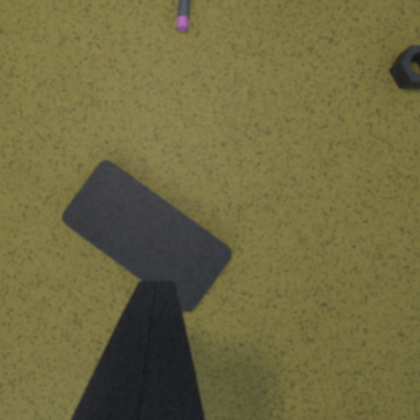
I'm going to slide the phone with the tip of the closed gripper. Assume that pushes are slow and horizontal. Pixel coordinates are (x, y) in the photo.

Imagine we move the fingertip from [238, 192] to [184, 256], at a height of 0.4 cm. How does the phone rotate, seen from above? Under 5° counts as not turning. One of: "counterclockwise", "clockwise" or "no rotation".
clockwise
